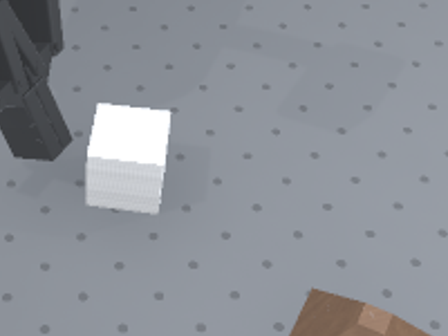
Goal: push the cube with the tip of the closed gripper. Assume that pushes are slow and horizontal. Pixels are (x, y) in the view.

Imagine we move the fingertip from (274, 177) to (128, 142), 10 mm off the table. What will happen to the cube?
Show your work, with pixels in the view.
In the view, it goes mostly left.
The center of mass is at (128, 158). Projected to the push's height, it's at (127, 168).
The push's line passes above the center of mass.
Pushing left, above the center of mass, turns it counterclockwise.
Answer: It slides, and turns counterclockwise by about 70° (seen from above).
